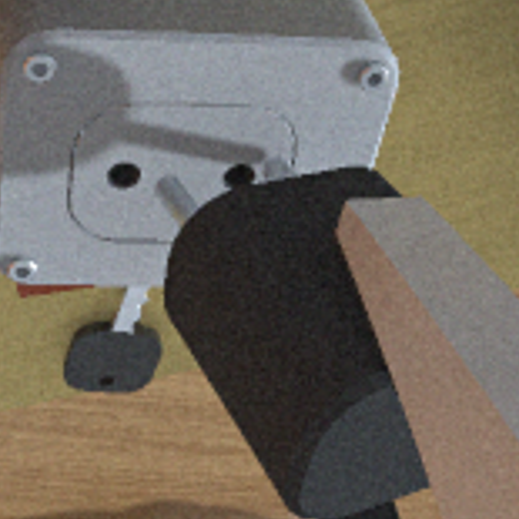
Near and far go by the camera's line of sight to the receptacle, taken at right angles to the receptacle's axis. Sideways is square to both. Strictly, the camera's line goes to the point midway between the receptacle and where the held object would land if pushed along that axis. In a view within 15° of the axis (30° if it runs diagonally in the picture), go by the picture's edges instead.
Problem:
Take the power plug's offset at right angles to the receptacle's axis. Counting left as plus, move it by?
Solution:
5.9 mm

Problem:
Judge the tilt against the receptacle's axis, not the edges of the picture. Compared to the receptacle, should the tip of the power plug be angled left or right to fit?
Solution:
Right.

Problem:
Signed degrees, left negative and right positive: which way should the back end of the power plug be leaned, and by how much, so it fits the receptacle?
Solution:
-17°

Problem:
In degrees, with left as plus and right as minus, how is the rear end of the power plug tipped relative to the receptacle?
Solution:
-17°

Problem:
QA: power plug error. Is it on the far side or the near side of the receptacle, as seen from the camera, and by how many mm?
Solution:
Near side, 1.8 mm
